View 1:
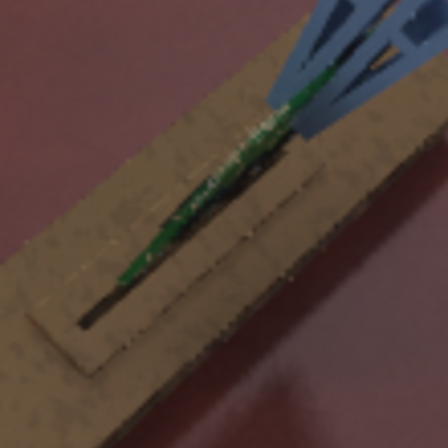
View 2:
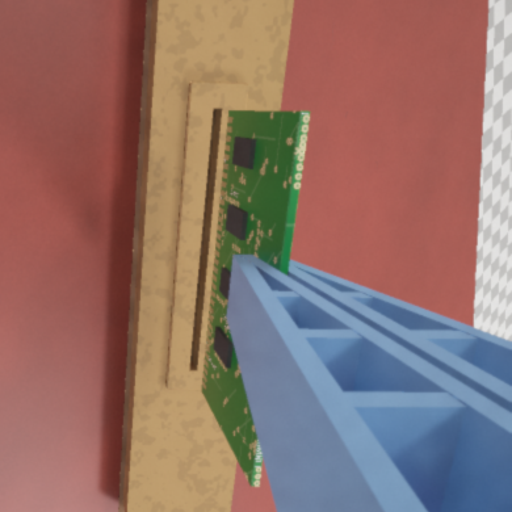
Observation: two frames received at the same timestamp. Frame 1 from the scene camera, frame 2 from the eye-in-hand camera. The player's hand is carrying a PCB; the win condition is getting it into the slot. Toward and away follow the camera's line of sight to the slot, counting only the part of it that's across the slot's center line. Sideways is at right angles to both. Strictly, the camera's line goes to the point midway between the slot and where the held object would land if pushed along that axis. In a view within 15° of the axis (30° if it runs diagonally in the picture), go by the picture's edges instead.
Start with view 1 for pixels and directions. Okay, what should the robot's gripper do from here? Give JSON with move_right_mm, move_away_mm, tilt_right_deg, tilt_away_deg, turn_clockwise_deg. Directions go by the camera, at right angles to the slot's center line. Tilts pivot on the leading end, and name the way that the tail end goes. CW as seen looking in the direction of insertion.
{"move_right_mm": 0.0, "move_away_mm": -0.1, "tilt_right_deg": 0, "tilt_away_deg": 0, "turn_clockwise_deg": 0}
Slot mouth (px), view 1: (186, 234)
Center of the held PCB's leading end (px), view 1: (224, 193)
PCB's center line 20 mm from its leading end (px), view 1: (288, 123)
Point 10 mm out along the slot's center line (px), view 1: (217, 200)
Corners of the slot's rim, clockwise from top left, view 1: (77, 320), (277, 146), (286, 155), (87, 330)
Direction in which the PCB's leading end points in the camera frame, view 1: [-0.53, 0.54, 0.65]
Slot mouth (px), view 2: (204, 248)
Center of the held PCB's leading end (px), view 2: (217, 260)
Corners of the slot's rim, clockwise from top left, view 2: (212, 111), (222, 111), (197, 368), (189, 368)
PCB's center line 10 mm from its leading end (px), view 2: (228, 271)
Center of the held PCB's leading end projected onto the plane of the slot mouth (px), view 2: (204, 248)
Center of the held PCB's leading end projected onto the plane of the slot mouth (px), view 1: (187, 233)
